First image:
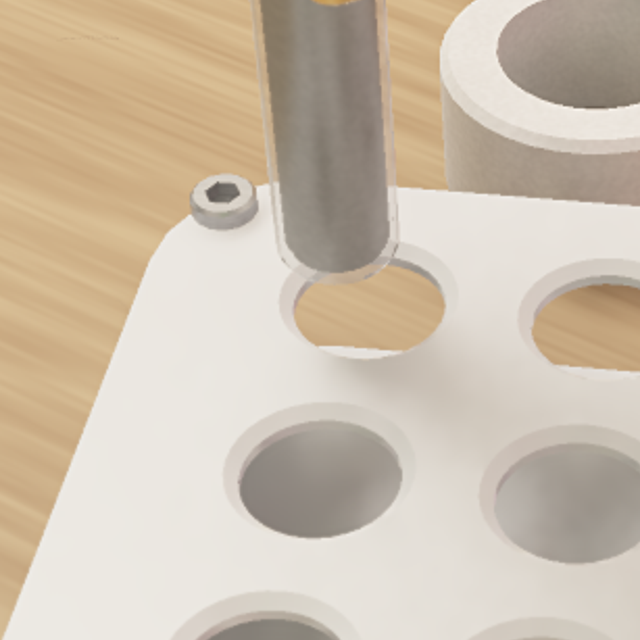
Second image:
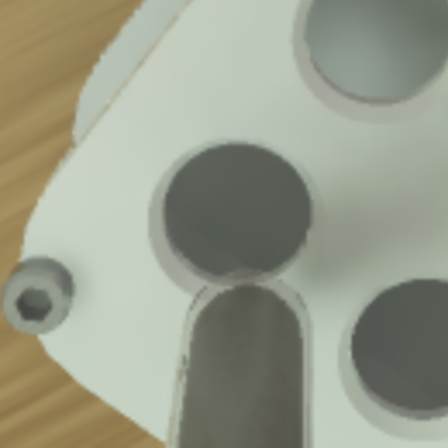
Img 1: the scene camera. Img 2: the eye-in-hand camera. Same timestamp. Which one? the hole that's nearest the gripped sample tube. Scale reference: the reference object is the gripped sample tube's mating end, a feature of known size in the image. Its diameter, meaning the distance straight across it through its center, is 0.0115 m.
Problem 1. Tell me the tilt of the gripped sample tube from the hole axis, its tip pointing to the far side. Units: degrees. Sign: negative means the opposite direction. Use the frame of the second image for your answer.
0
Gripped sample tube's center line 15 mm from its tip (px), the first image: (327, 120)
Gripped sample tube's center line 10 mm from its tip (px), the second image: (241, 419)

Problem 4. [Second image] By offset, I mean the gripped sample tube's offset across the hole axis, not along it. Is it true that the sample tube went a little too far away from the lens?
Yes

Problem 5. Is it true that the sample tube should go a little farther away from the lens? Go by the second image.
No
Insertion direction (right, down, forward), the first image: [0.01, 0.70, 0.71]
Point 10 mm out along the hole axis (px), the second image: (227, 298)
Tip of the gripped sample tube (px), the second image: (247, 325)
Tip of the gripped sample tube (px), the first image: (338, 247)
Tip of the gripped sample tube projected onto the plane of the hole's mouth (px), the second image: (254, 255)
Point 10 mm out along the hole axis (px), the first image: (361, 217)
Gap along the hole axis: 9 mm
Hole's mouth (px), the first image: (368, 297)
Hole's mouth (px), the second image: (236, 222)

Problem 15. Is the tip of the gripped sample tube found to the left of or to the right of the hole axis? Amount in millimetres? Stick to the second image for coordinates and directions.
2 mm right

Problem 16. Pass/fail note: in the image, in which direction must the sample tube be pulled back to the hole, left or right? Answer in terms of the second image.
Left
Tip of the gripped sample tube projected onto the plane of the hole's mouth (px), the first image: (345, 319)
